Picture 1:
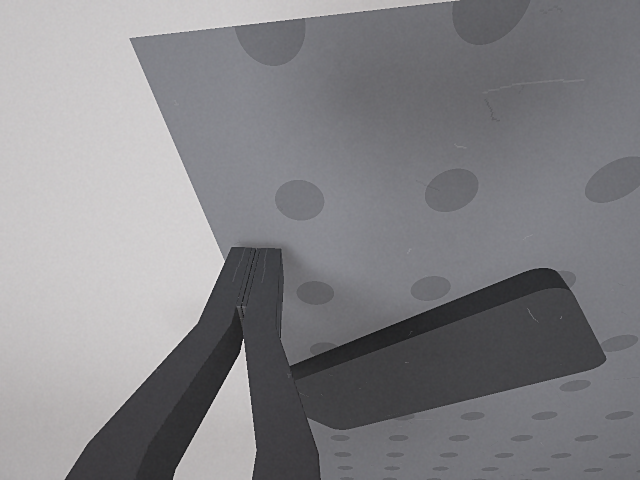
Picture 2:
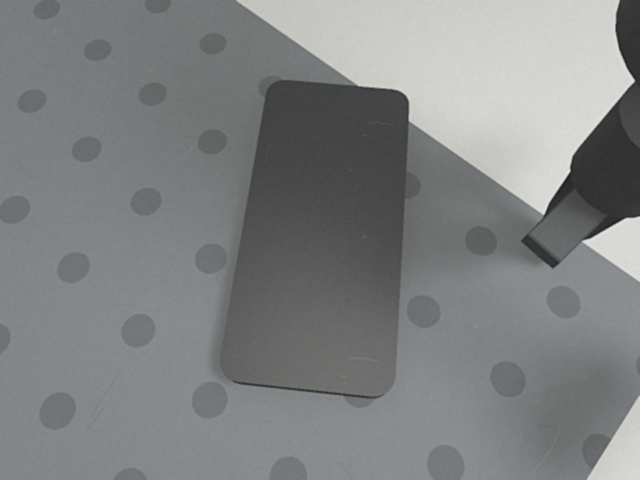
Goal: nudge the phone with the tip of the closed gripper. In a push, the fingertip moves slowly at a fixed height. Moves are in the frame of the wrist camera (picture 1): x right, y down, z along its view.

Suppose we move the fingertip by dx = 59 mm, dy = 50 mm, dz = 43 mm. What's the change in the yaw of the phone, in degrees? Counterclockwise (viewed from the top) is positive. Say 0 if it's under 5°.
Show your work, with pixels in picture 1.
The push goes from (258, 263) to (401, 361).
In picture 1, it goes mostly right.
The center of mass is at (412, 372).
The push's line passes through the center of mass.
Pushing right, through the center of mass, slides it with almost no turn.
Answer: 0
